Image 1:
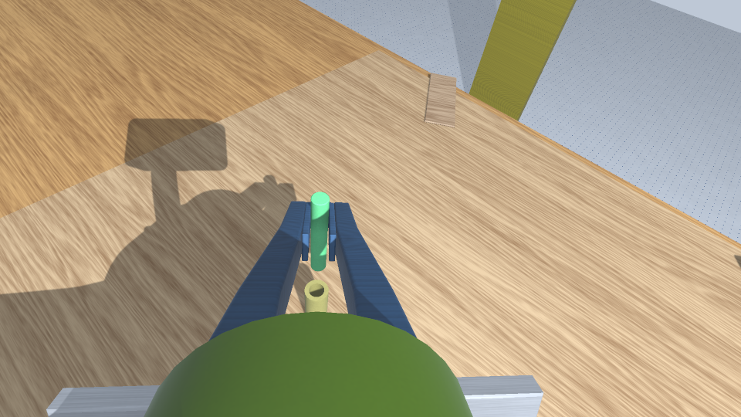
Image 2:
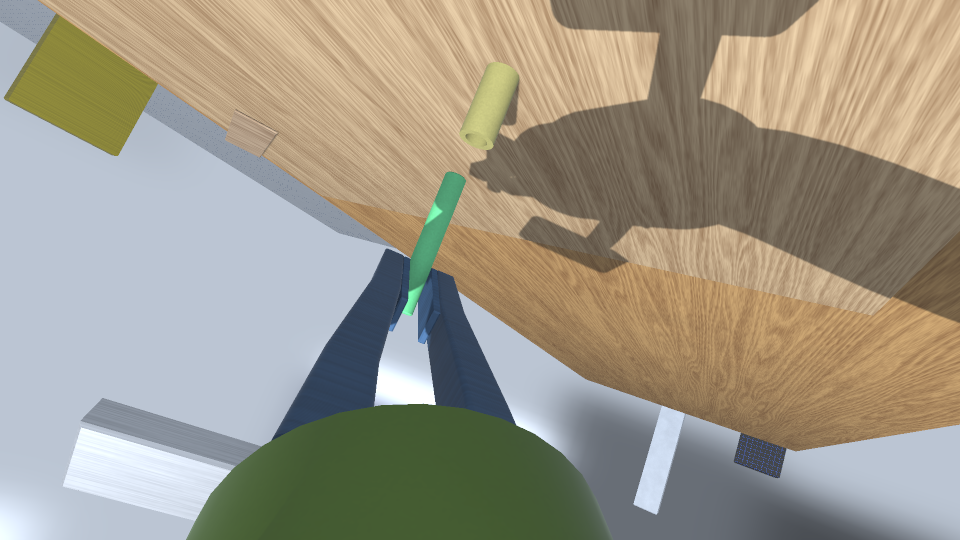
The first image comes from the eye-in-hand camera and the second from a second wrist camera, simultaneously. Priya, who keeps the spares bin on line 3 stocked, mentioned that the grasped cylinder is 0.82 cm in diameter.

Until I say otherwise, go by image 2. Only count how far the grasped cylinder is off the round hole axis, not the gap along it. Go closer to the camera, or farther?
Closer.
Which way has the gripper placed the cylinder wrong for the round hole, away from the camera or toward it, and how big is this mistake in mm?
Away from the camera, 8 mm.
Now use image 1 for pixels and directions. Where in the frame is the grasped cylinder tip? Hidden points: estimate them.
(318, 265)
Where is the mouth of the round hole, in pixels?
(316, 290)
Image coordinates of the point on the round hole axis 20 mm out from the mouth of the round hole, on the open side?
(317, 270)
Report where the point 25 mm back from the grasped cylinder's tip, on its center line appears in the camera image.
(319, 237)
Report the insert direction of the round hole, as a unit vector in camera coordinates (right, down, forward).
[-0.11, 0.65, 0.75]
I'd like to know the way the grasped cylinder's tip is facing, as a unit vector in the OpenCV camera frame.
[-0.11, 0.65, 0.75]
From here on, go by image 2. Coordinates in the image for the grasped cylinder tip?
(456, 176)
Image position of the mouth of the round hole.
(476, 139)
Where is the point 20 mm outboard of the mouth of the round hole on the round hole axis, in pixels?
(456, 188)
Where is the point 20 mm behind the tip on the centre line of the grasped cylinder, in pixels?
(436, 225)
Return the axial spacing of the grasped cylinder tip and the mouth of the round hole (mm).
13
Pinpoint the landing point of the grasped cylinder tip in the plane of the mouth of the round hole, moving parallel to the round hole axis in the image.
(468, 145)
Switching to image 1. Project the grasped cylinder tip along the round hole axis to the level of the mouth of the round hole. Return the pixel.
(318, 278)
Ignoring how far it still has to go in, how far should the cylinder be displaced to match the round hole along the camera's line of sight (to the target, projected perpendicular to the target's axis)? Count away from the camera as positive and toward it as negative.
-8 mm
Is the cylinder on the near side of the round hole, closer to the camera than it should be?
No
